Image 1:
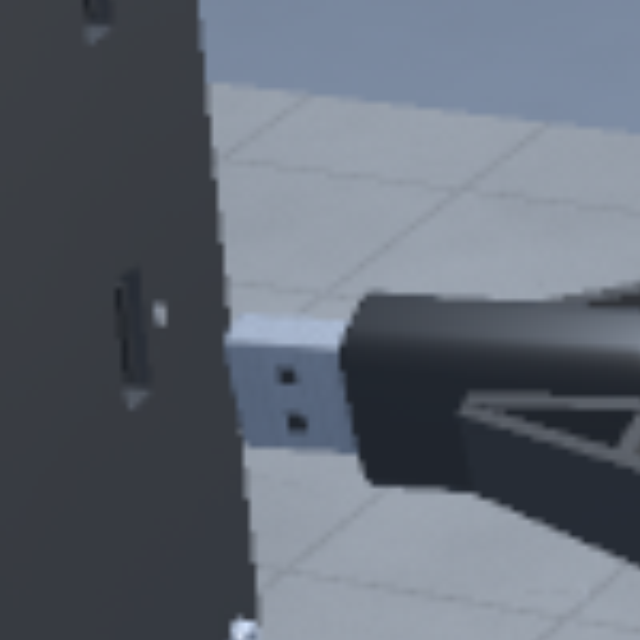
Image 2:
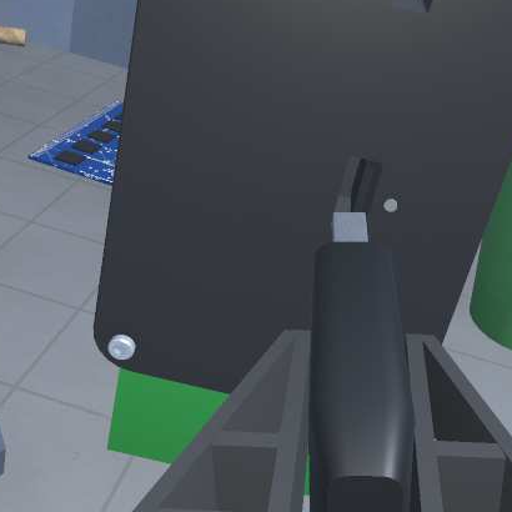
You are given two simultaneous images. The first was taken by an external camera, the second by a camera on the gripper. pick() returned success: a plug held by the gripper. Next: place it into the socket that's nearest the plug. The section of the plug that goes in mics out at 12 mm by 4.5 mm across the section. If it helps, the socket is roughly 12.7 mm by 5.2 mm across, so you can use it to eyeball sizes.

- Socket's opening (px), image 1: (133, 338)
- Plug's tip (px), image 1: (240, 379)
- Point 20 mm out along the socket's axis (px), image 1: (335, 356)
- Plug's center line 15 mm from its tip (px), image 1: (397, 390)
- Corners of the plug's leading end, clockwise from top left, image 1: (237, 311), (259, 417), (244, 447), (221, 341)
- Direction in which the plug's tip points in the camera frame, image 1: [-0.90, -0.06, 0.44]
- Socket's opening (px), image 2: (356, 196)
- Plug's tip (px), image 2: (348, 248)
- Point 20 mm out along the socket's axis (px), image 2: (353, 266)
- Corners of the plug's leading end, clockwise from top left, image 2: (332, 211), (365, 211), (363, 284), (332, 284)
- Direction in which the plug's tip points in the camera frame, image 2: [0.02, -0.41, 0.91]
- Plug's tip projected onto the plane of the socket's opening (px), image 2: (350, 213)
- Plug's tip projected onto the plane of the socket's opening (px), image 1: (135, 370)
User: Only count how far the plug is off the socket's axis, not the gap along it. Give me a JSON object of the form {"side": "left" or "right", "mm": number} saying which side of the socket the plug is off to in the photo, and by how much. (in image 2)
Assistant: {"side": "left", "mm": 0.8}
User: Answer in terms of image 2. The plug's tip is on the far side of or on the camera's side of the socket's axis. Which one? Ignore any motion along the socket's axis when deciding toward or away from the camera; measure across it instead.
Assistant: Far side
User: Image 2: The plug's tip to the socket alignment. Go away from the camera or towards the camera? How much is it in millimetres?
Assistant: 3.0 mm towards
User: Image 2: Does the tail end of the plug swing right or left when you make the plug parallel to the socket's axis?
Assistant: Left
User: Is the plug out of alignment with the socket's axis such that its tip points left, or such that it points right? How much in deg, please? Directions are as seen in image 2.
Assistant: 3 degrees left
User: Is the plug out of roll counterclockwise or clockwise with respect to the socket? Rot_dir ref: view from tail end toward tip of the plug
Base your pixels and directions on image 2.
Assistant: Counterclockwise
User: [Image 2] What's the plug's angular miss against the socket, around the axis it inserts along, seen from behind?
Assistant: 14 degrees counterclockwise
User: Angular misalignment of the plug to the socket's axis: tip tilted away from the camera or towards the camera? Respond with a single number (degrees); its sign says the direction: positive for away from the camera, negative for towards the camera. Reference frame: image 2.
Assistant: -1
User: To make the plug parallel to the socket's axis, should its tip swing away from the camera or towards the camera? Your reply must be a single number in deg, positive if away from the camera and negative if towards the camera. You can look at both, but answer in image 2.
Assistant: 1
